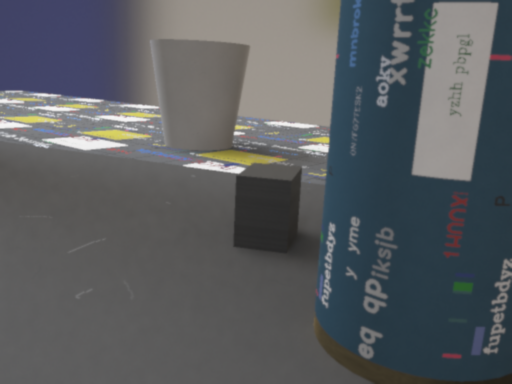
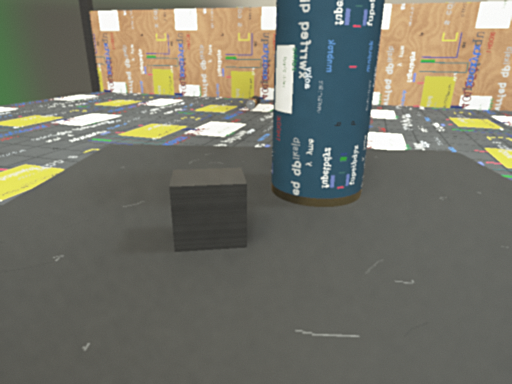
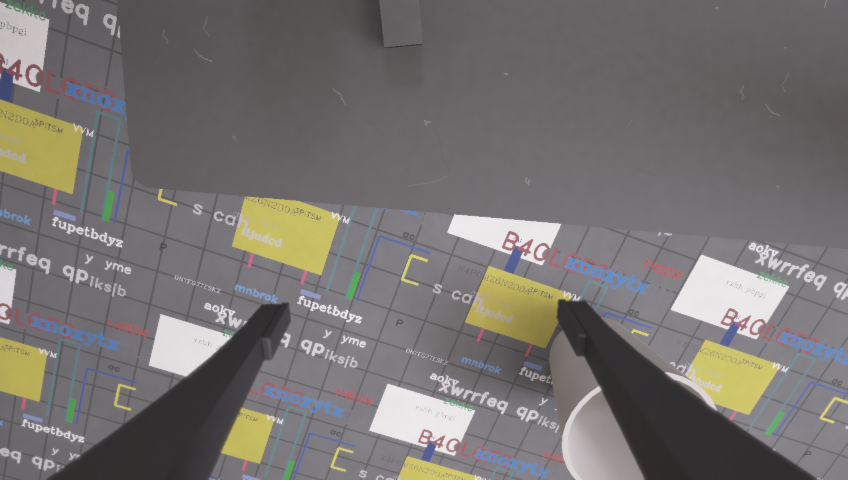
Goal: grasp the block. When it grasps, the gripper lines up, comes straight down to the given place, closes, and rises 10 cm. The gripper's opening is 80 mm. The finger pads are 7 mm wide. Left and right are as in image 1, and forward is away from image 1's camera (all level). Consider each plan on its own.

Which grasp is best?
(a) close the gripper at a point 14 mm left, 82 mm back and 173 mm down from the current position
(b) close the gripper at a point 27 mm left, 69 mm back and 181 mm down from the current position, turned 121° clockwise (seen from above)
(a)

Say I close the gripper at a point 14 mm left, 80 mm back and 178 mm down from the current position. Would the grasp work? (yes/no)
yes

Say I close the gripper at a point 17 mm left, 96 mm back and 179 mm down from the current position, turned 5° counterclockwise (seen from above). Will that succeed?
Yes.

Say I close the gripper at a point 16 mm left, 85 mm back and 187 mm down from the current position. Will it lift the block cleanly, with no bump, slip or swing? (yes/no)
yes

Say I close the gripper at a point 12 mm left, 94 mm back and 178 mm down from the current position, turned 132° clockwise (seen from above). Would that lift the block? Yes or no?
Yes

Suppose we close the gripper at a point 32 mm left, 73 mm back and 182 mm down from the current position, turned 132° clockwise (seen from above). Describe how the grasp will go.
The fingers miss it, and close on air.

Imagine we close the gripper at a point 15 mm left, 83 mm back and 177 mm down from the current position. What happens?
It's held firmly, and lifts cleanly.

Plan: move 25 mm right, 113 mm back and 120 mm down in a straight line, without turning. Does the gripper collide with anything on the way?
No.
